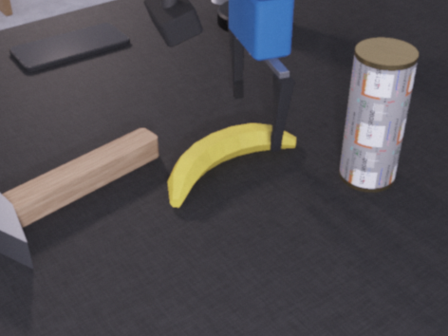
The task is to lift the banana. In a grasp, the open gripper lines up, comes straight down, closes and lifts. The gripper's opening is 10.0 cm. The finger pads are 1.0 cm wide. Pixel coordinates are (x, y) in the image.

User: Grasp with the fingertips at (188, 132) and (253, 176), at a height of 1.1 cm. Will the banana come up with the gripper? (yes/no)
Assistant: yes
